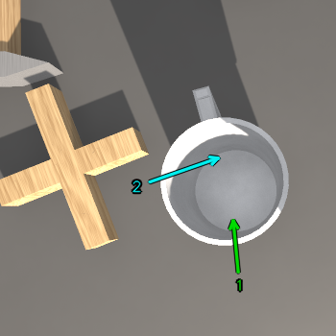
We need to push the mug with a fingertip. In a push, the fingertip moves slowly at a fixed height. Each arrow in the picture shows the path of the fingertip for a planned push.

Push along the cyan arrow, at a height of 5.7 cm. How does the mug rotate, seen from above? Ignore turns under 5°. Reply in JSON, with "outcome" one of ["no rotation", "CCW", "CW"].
{"outcome": "CW"}
